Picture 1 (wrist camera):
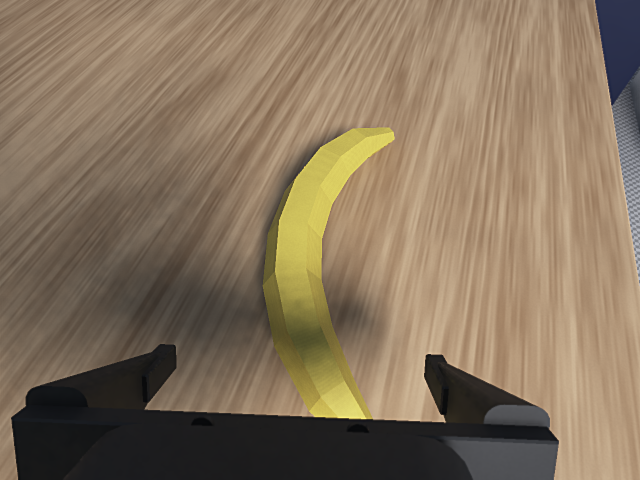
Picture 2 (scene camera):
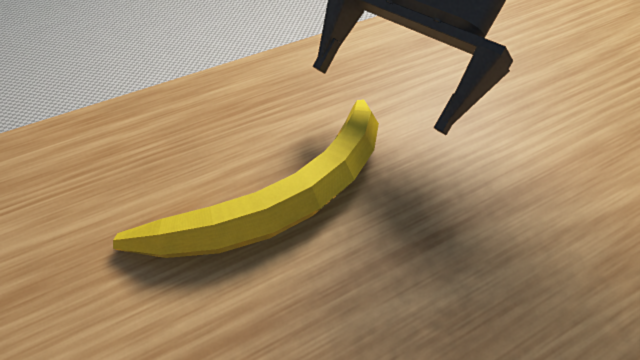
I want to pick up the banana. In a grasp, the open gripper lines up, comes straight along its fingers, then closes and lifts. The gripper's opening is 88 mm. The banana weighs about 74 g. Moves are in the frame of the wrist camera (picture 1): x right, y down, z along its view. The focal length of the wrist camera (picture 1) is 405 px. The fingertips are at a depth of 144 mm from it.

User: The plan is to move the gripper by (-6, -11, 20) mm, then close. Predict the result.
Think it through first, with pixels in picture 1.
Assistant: Open fingertips: (178, 316) and (396, 324)
Their height above the table: 26 mm
Way in: clear.
Between the pads: nothing. They close 2 mm short of it.
Answer: The fingers miss it, and close on air.

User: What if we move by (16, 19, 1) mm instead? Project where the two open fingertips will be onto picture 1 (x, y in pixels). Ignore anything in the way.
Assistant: (223, 408) and (470, 419)

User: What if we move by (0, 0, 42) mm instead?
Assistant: (209, 330) and (400, 337)
